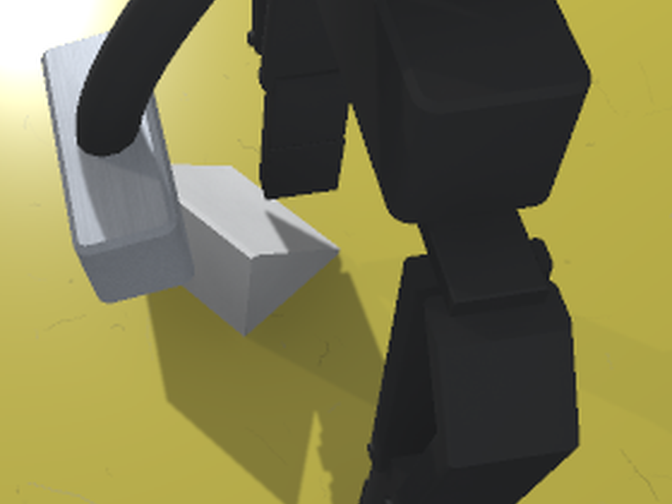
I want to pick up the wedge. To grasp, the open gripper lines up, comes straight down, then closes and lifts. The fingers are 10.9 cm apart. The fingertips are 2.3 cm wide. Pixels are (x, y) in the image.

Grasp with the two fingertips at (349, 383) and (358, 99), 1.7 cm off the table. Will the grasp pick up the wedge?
No
